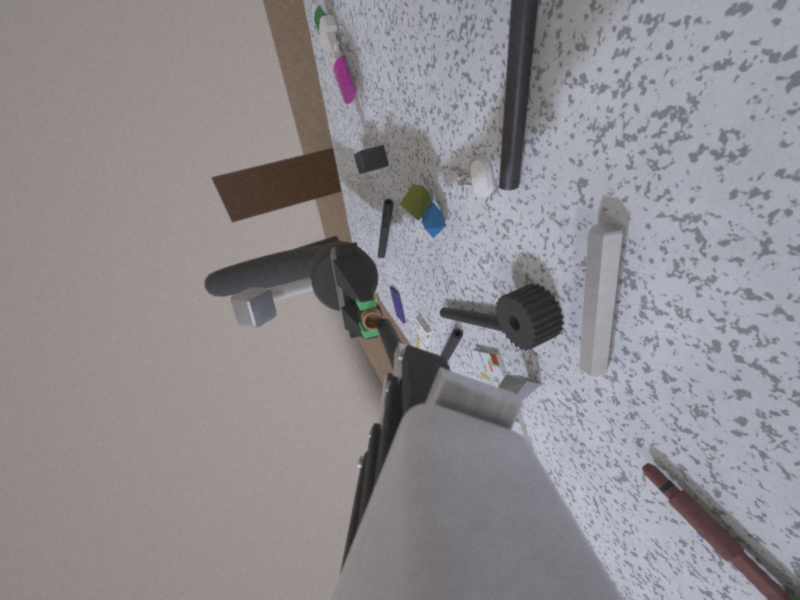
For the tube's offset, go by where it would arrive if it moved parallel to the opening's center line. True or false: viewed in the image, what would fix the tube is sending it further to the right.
False

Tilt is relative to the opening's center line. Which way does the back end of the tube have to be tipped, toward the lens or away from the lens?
Away from the lens

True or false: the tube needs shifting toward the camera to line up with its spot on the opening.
True
